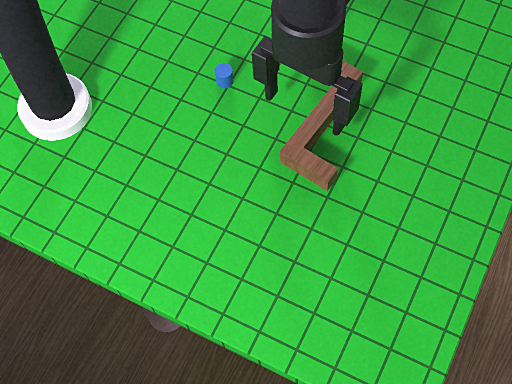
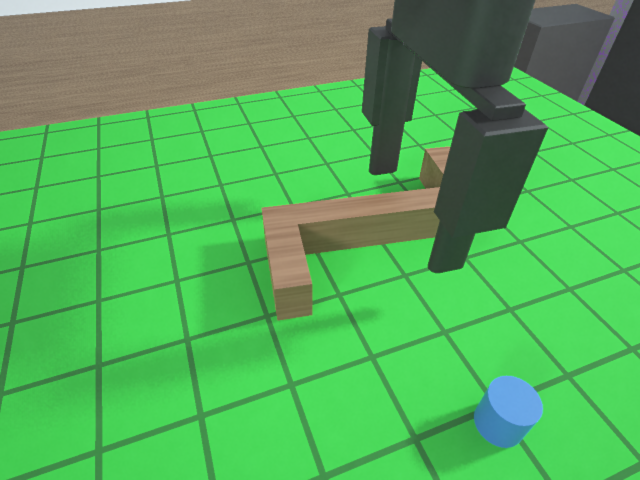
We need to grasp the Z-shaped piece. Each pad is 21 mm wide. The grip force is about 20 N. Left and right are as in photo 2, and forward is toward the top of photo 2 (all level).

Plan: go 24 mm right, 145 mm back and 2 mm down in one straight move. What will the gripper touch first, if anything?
Nothing
